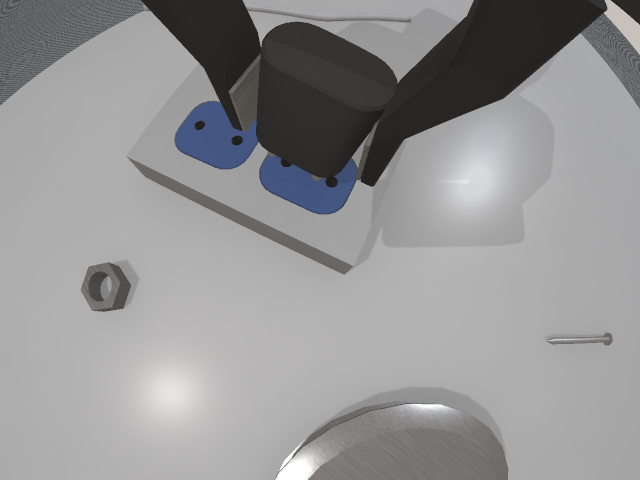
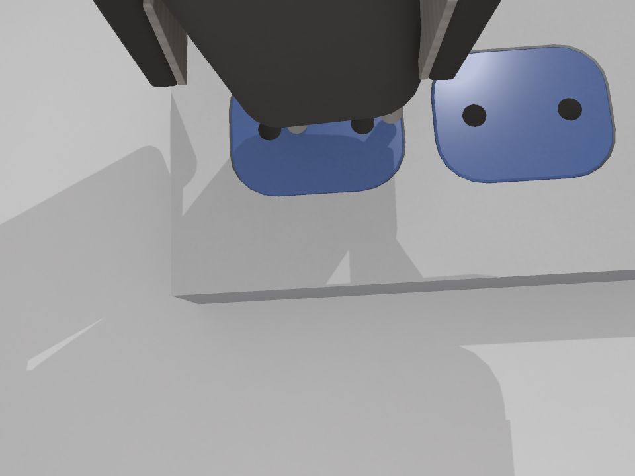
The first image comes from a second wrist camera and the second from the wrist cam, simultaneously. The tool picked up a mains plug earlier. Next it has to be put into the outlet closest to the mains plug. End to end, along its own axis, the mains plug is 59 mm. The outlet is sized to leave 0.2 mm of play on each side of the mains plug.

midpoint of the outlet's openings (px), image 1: (308, 171)
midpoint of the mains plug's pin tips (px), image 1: (295, 164)
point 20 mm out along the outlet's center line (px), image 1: (312, 144)
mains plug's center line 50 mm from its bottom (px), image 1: (322, 84)
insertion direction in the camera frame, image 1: [-0.08, 0.25, 0.96]
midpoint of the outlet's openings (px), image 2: (316, 126)
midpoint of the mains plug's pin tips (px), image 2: (344, 119)
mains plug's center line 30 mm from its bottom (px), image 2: (314, 39)
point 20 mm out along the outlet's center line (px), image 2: (310, 81)
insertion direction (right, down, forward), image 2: [0.05, 0.19, 0.98]
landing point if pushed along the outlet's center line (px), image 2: (344, 122)
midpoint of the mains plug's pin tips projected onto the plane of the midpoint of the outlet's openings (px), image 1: (295, 166)
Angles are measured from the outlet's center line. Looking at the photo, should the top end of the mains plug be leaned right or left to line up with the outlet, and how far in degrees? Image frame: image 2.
Right, 8°
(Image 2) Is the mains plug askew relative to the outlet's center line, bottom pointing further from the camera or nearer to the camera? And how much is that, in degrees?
nearer, 2°
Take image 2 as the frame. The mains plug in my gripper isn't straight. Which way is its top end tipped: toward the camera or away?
Away from the camera.
